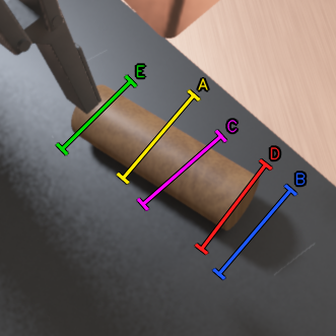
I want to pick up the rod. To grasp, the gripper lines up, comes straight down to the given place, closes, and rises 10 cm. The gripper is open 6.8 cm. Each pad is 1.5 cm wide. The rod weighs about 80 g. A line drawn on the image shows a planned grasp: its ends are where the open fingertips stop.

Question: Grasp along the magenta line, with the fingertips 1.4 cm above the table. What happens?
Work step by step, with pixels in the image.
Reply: Open fingertips: [142, 204] and [221, 136]
Way in: clear.
The fingers overlap it by 2.4 cm from their tips.
Width at the pads: 4.0 cm
Once gripped, the pads press on it about 10° from head-on.
Weight: about 80 g
Center of mass: [163, 155], 1.4 cm horizontally from the middle of where it's gripped
The pads can hold that.
Answer: It's held firmly, and lifts cleanly.
